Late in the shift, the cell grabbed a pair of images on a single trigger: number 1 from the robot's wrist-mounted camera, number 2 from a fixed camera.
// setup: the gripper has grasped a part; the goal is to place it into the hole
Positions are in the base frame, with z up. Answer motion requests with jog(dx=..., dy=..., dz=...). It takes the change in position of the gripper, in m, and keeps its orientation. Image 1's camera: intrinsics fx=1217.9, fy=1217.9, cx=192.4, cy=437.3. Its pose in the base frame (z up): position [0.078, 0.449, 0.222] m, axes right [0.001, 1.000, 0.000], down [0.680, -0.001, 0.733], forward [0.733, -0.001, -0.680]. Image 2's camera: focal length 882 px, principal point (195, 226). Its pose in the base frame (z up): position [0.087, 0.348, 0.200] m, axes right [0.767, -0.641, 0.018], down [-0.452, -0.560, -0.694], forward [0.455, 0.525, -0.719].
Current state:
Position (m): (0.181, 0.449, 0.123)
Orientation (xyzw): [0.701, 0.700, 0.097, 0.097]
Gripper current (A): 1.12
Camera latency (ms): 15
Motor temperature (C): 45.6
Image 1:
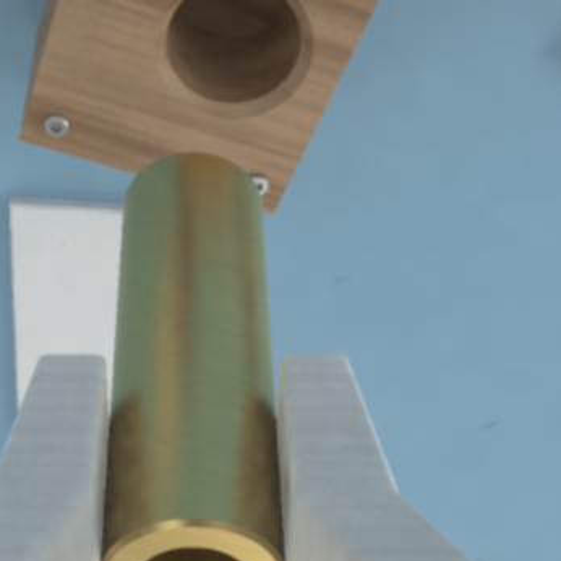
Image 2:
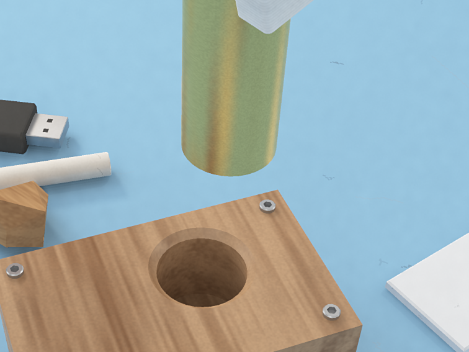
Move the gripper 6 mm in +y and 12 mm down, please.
jog(dx=0.000, dy=0.006, dz=-0.012)
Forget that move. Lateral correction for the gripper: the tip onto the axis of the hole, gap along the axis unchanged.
jog(dx=0.000, dy=0.007, dz=0.000)
